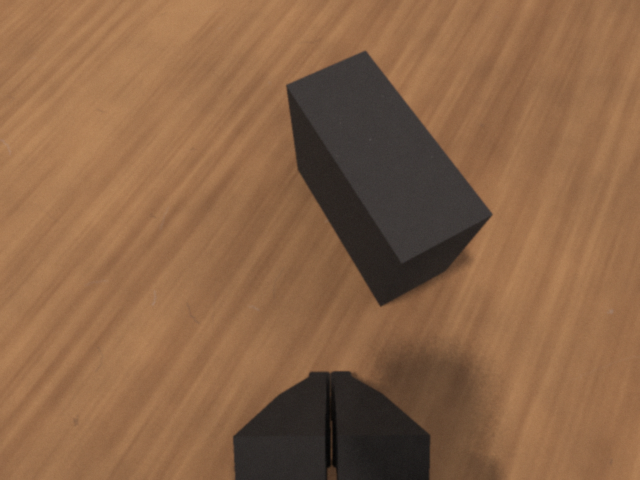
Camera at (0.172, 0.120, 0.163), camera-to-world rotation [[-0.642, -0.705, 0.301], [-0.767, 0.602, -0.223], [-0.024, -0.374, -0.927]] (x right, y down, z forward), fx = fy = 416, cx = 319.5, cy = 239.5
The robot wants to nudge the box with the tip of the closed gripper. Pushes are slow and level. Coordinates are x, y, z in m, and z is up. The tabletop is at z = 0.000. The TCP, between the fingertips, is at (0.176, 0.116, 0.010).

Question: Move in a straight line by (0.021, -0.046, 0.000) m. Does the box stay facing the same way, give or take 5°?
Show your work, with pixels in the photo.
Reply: The push goes from (330, 391) to (385, 267).
In the photo, it goes mostly up.
The center of mass is at (373, 187). Projected to the push's height, it's at (369, 207).
The push's line passes right of the center of mass.
Pushing up, right of the center of mass, turns it counterclockwise.
Answer: No.

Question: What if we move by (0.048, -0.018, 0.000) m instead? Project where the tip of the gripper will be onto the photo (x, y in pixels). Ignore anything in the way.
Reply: (285, 258)
